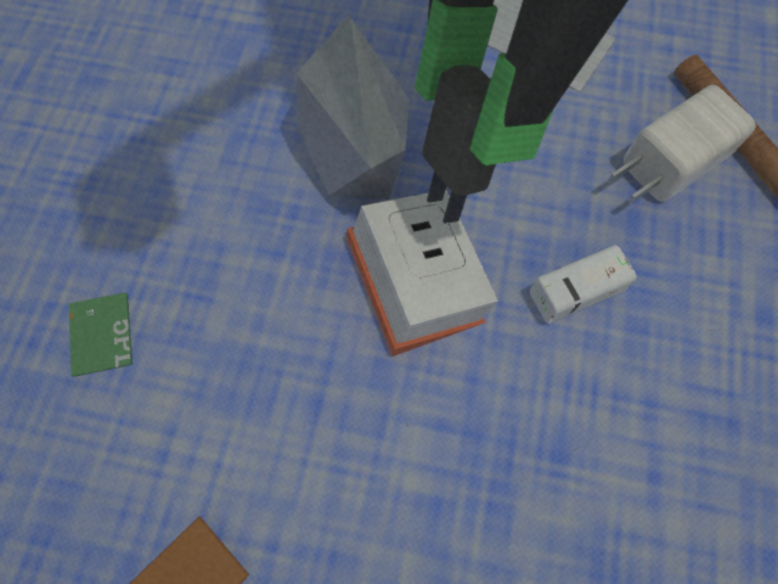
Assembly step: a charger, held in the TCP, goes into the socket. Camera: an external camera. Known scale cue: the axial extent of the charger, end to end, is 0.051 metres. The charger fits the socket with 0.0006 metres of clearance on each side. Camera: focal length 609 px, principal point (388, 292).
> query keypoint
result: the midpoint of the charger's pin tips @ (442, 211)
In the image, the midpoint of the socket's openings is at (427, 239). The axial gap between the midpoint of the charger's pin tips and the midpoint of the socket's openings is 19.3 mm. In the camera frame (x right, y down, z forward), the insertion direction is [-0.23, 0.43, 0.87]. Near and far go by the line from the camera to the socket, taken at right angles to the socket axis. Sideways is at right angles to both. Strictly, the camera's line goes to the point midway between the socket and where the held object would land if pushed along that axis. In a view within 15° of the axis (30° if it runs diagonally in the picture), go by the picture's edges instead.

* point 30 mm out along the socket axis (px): (451, 197)
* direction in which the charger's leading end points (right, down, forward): [-0.17, 0.70, 0.70]
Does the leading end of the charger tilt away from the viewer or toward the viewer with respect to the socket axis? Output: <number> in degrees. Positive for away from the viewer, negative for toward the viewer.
-16
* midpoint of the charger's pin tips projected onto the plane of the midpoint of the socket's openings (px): (427, 237)
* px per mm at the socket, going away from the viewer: 2.1
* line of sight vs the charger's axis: 54°
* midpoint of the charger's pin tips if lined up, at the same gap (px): (441, 213)
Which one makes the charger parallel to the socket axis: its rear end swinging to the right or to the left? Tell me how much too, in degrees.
11° right
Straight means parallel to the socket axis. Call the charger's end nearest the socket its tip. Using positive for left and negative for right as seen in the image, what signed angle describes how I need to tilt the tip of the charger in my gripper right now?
11°
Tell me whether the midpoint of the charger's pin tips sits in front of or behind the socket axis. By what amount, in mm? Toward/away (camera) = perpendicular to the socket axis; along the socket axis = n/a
1 mm behind
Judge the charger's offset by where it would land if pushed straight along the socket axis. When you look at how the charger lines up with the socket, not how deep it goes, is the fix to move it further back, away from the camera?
No
